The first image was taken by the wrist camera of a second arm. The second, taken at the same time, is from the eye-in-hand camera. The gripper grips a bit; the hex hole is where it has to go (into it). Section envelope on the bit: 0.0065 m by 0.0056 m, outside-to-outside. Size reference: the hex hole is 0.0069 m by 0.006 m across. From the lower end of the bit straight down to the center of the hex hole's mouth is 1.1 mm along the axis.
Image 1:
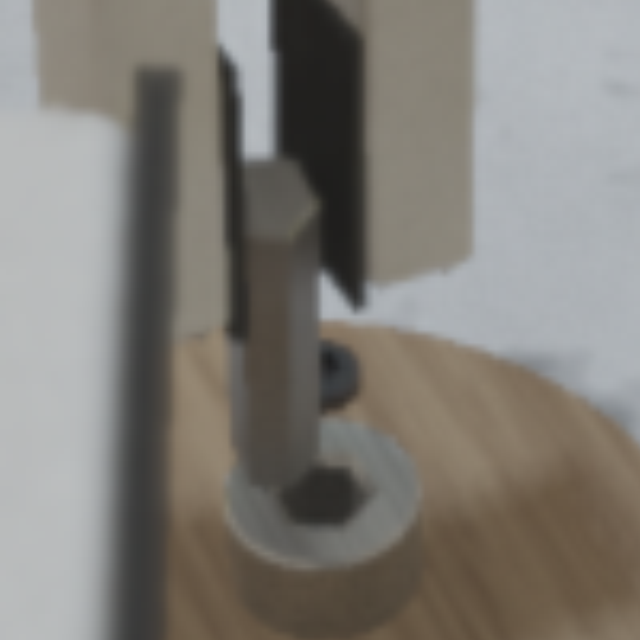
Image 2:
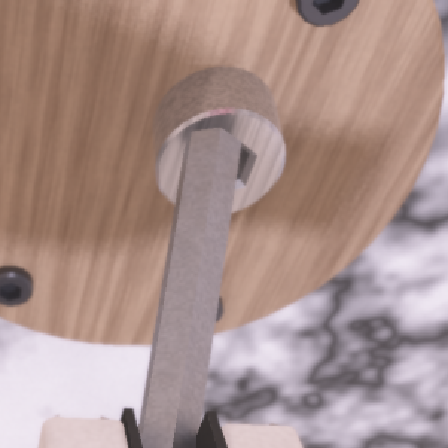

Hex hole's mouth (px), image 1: (321, 489)
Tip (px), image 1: (275, 454)
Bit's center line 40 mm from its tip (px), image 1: (270, 240)
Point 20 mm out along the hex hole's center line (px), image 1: (307, 302)
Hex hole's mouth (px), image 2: (219, 167)
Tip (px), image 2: (212, 142)
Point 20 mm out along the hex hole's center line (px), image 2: (236, 286)
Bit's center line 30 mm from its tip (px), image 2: (174, 391)
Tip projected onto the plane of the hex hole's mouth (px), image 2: (212, 136)
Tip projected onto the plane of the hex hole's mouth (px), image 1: (275, 464)
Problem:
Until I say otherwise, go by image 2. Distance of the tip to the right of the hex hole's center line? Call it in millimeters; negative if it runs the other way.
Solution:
-0.4
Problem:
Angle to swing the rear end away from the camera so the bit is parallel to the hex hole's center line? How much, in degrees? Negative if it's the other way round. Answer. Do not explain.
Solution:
-17
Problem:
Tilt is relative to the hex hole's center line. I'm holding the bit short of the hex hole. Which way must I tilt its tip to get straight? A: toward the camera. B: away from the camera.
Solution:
B
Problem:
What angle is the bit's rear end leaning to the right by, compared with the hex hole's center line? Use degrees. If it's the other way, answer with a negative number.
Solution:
-14
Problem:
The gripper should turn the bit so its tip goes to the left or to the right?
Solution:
So the tip goes to the left.
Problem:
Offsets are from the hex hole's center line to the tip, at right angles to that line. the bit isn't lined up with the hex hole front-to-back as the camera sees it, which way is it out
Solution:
forward, toward the camera
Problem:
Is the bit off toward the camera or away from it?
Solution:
toward
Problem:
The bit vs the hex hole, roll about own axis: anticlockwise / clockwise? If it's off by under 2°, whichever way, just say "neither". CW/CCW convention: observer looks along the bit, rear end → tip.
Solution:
neither
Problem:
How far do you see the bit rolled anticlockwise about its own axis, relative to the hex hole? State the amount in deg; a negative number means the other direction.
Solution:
0
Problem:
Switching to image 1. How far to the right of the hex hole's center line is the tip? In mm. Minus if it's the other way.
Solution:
-3.2
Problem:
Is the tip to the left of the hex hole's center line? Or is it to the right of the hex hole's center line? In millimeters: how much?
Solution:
Left, 3.2 mm
